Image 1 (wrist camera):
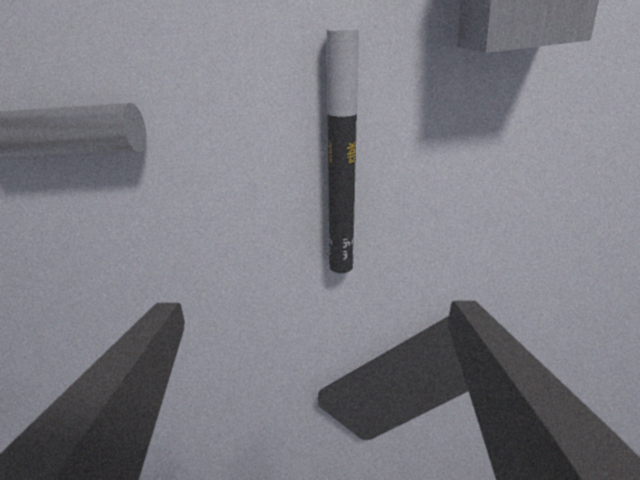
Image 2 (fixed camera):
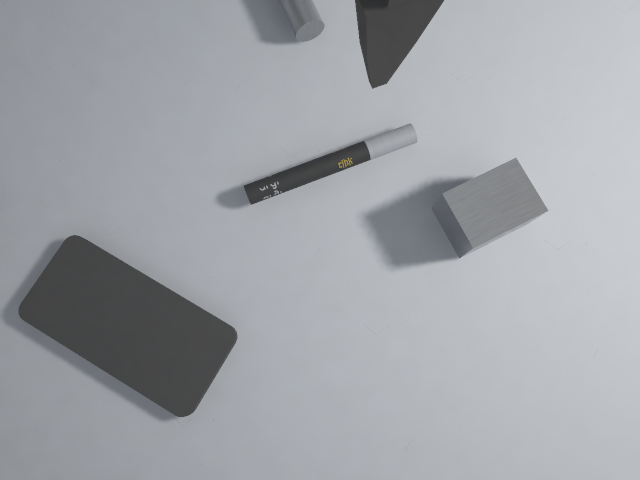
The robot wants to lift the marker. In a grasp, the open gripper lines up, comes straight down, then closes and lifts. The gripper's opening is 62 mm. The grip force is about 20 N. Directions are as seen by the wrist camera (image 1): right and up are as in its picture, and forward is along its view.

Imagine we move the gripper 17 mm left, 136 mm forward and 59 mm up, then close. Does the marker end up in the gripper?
No
